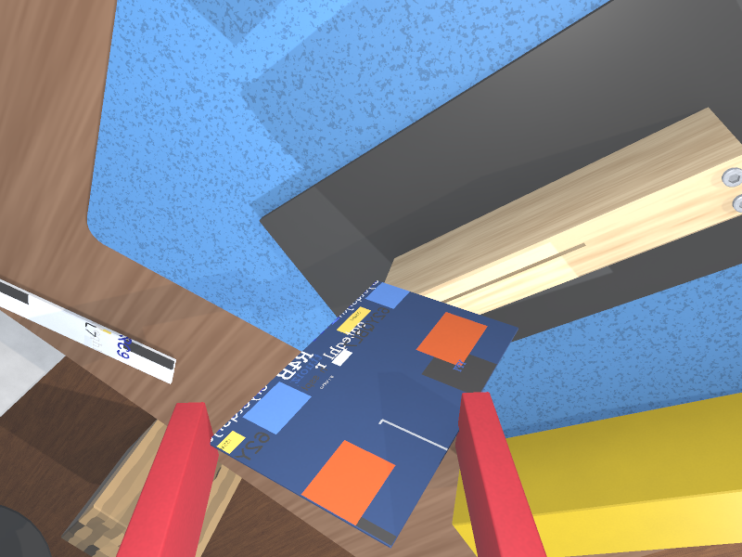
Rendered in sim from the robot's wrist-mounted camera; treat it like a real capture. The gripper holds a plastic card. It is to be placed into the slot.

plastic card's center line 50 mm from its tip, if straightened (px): (418, 409)

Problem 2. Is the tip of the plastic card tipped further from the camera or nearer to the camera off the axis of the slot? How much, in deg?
0 degrees
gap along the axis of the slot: 7.8 mm
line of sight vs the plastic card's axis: 41 degrees
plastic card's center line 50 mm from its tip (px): (369, 393)

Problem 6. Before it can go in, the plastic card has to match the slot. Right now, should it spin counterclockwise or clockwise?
counterclockwise
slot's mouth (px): (507, 275)
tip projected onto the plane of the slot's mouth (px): (446, 290)
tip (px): (443, 303)

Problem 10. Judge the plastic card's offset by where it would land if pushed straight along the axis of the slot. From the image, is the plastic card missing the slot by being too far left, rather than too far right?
Yes
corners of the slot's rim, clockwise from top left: (441, 301), (581, 243), (582, 247), (443, 303)

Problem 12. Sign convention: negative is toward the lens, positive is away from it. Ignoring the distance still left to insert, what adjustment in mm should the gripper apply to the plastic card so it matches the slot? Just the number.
-10.3

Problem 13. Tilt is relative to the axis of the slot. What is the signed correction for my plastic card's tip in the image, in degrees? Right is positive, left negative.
-17°
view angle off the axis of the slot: 33 degrees
